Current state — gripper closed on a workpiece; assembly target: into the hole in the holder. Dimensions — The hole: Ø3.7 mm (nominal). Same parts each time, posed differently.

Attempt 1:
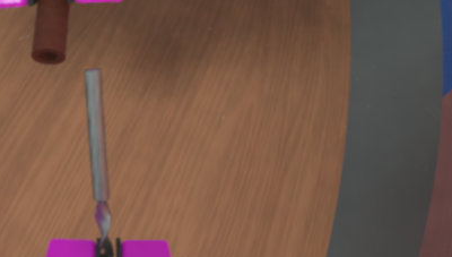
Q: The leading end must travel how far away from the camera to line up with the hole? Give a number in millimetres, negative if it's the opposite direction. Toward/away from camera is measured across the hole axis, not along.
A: -0.8
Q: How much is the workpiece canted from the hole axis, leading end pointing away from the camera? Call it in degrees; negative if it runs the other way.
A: -22.7
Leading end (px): [92, 69]

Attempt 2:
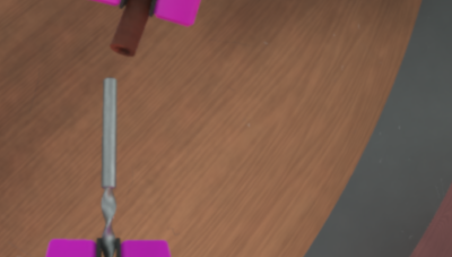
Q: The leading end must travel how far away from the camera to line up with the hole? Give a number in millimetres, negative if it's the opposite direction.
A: 2.1
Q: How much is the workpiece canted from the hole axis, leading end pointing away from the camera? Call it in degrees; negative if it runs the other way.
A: 9.7
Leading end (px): [110, 79]

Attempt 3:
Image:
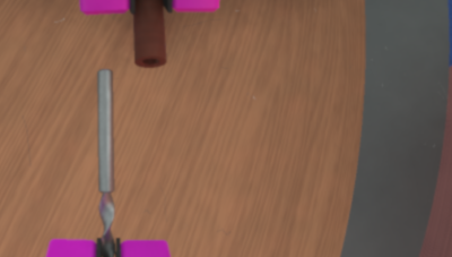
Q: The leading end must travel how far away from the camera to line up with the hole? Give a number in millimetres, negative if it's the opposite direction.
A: -3.6
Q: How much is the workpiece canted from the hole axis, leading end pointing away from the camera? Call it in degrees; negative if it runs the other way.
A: -7.0
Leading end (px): [105, 70]

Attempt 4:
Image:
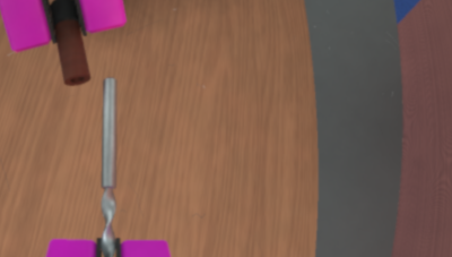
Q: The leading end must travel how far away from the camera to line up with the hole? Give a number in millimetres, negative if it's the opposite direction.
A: 1.3
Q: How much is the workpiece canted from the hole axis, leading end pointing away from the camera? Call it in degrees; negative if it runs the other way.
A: 3.6
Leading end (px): [110, 79]

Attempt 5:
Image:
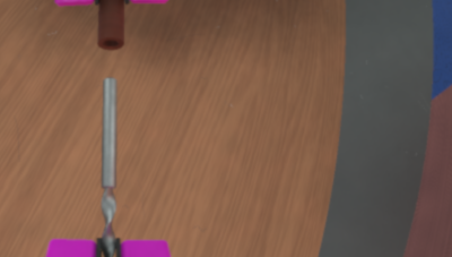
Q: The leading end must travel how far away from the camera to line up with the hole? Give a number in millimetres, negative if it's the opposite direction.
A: 0.0
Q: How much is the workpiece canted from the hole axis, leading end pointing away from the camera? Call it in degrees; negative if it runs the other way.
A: 0.0
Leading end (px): [110, 79]

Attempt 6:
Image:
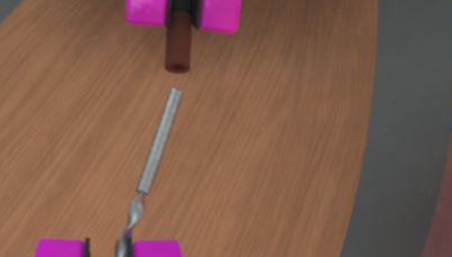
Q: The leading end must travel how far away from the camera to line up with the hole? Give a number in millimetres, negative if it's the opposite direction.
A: 1.8
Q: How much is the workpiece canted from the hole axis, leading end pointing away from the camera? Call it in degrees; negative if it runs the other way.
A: 2.2
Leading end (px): [177, 90]

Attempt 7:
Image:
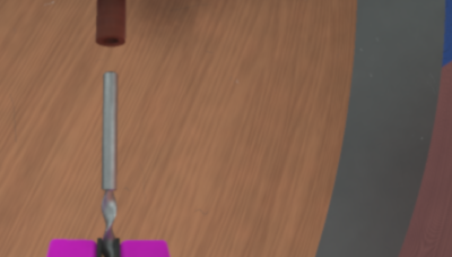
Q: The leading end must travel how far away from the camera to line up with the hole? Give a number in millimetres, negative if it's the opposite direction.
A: -3.1
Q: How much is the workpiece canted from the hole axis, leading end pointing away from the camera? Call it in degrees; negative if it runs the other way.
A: 0.0
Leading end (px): [110, 73]

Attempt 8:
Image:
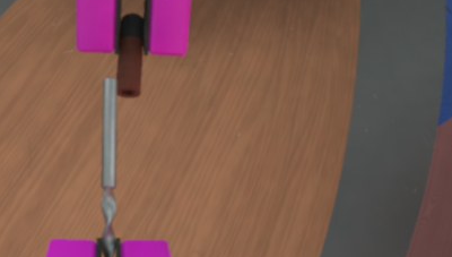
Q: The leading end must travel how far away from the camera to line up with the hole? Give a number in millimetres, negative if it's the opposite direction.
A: 8.7
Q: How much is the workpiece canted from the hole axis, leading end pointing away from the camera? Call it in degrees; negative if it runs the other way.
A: 0.0
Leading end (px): [110, 79]
